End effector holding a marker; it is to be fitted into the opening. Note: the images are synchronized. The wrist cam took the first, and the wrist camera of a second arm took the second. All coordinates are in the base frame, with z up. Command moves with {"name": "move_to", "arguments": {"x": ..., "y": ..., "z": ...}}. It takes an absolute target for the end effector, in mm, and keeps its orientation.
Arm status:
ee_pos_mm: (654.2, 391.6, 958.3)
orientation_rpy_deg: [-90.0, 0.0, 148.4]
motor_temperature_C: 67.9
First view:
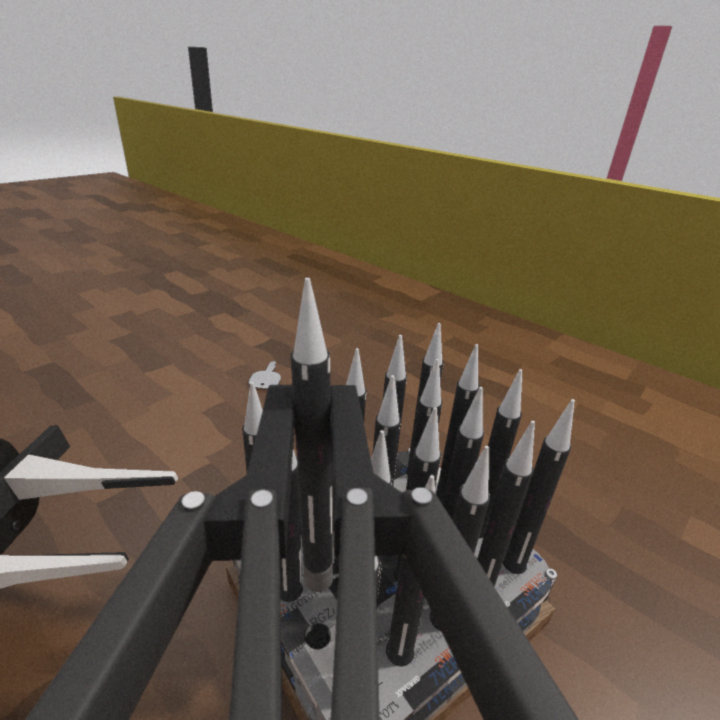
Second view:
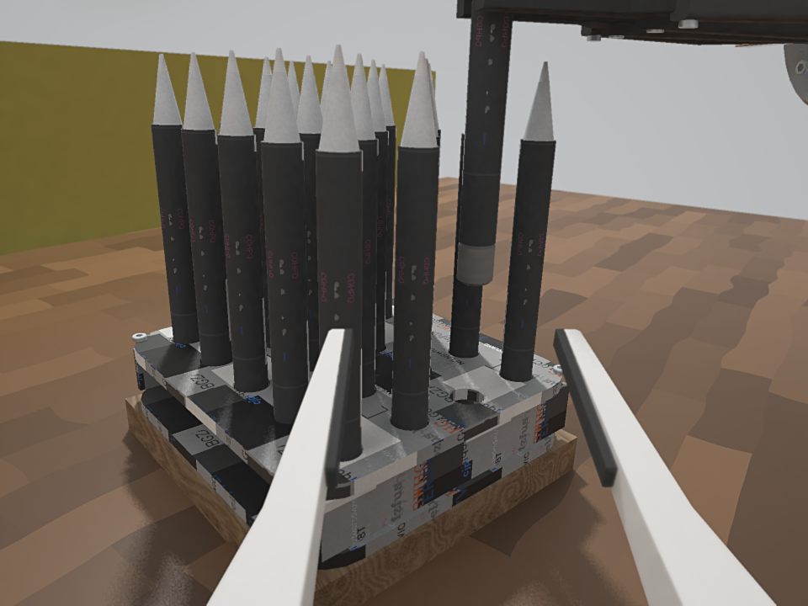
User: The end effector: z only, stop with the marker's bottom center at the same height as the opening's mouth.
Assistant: {"name": "move_to", "arguments": {"x": 654.2, "y": 391.6, "z": 917.4}}
